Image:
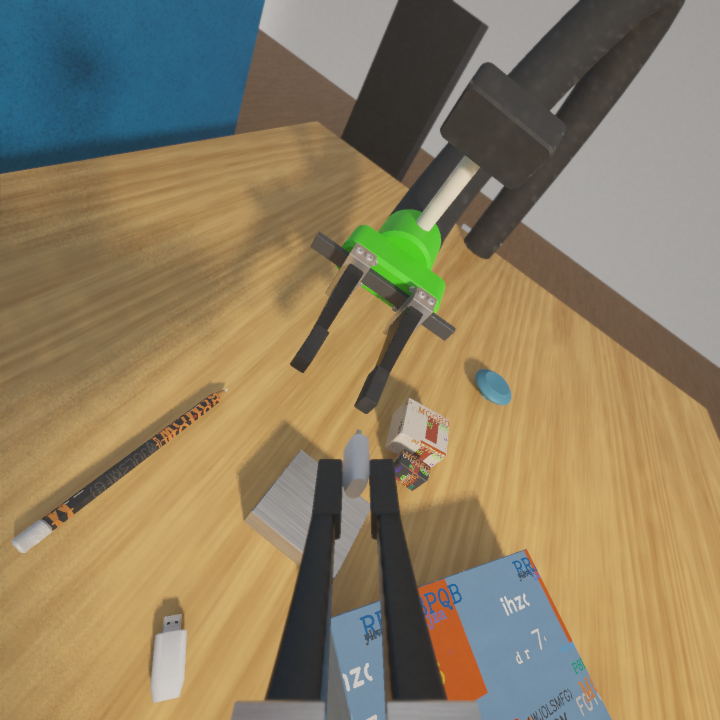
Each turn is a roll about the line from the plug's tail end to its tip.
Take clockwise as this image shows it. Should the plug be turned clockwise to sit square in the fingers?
No
